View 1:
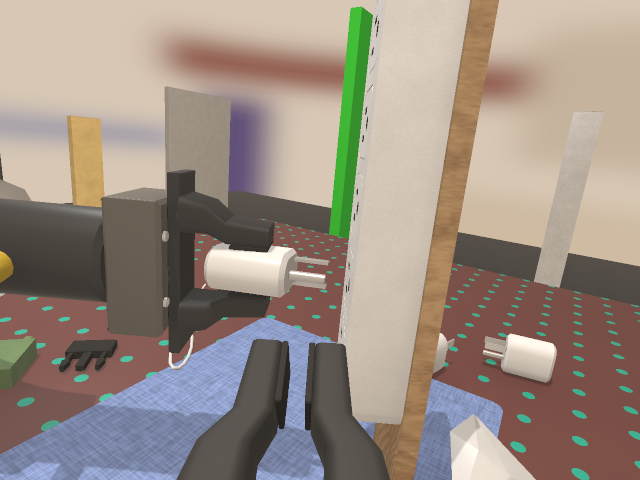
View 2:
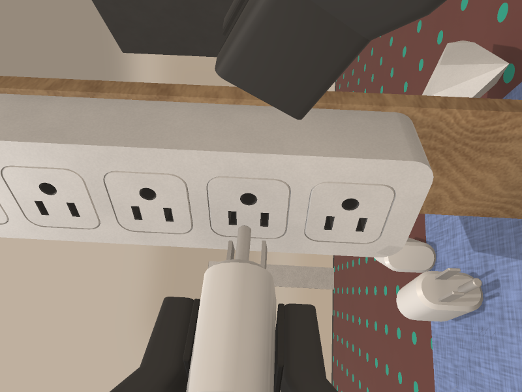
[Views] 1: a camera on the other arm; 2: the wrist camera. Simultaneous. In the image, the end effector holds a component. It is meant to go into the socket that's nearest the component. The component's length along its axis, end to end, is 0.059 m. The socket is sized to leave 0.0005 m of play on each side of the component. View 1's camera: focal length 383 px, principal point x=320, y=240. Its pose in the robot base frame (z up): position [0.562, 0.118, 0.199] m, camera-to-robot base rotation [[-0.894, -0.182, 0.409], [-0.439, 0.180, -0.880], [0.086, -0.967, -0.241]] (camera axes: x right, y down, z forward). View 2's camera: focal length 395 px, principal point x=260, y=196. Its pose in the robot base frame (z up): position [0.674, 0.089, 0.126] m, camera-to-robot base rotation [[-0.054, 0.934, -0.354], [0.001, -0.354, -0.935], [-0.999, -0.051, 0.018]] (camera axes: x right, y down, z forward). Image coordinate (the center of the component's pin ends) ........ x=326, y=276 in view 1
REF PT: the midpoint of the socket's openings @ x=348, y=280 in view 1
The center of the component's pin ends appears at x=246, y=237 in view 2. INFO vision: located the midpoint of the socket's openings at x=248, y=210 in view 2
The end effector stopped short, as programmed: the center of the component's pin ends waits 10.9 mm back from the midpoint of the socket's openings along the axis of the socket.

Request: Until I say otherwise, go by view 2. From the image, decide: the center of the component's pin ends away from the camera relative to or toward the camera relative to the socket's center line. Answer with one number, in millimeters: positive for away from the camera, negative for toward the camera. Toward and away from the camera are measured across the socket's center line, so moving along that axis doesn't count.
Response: 3.2
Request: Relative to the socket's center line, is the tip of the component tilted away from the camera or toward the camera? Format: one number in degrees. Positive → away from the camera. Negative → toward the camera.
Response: -7
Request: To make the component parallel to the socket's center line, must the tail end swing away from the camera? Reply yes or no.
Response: No
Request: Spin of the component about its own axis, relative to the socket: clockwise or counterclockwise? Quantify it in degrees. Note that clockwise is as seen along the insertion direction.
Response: 6° counterclockwise
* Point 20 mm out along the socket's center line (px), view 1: x=309, y=277
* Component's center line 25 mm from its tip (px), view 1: x=279, y=270
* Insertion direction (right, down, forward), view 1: [1.00, 0.09, 0.00]
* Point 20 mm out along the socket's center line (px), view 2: x=244, y=251
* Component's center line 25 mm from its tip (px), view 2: x=241, y=300
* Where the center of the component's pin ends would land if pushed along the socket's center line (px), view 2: x=248, y=215
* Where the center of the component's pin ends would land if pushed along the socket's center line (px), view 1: x=347, y=278
